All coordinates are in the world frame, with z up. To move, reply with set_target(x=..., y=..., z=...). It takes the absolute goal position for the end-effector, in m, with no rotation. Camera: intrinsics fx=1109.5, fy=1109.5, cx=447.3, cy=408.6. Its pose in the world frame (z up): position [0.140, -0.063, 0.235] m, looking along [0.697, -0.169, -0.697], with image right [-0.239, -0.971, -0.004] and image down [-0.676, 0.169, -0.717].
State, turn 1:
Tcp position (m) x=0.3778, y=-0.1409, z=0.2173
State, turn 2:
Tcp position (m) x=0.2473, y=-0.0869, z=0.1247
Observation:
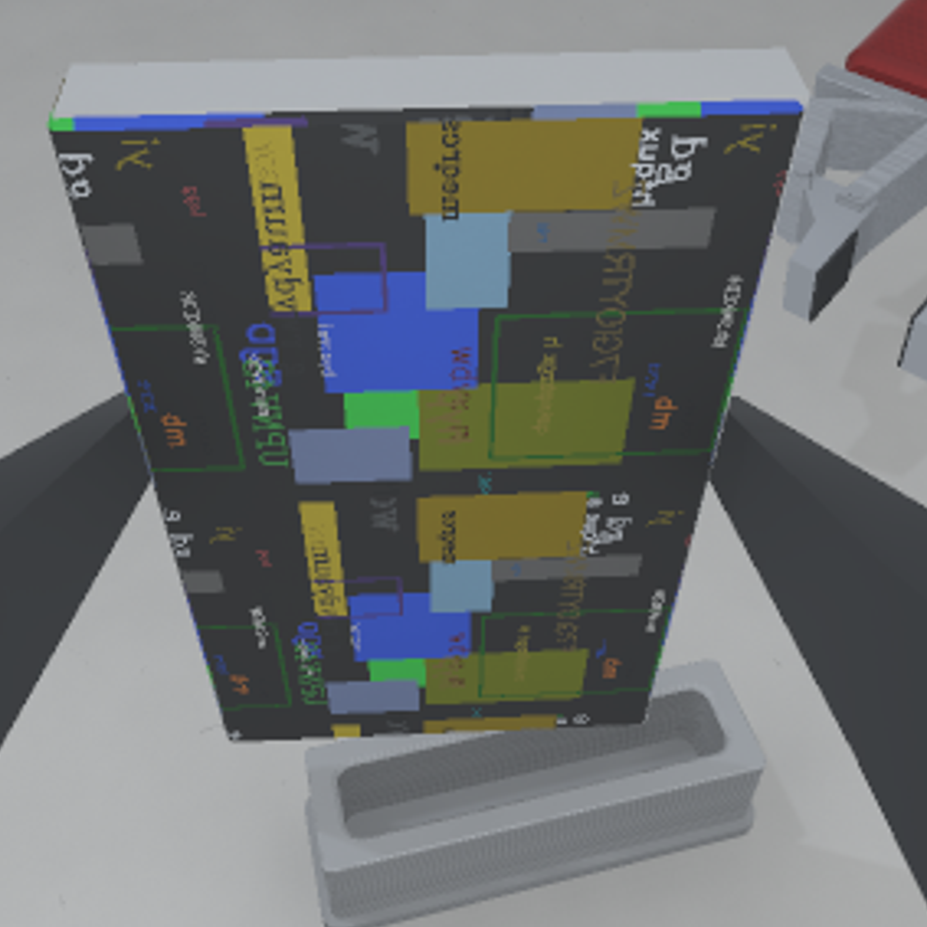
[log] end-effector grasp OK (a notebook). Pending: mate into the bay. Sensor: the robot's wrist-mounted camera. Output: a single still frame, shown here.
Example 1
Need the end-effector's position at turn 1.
x=0.3778, y=-0.1409, z=0.2173
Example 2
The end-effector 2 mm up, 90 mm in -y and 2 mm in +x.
set_target(x=0.2493, y=-0.1769, z=0.1267)
